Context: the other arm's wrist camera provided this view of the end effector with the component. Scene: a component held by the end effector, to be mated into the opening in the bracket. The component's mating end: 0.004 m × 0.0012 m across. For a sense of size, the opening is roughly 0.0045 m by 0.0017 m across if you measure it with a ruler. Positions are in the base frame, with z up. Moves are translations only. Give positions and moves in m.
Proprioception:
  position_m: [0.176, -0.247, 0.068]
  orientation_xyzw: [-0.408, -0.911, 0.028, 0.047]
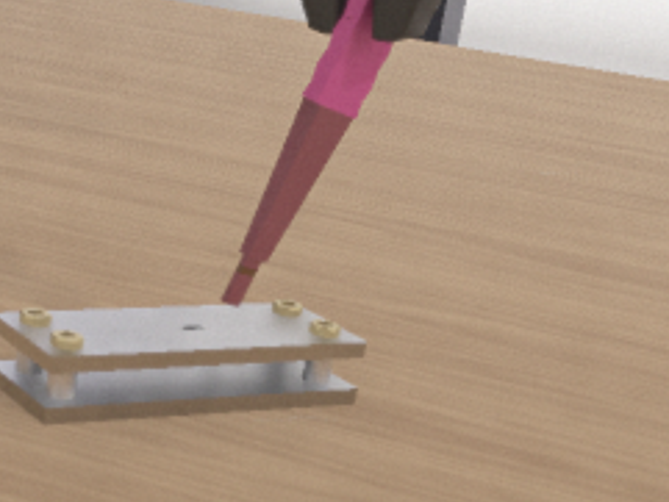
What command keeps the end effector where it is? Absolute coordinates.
[0.176, -0.247, 0.068]
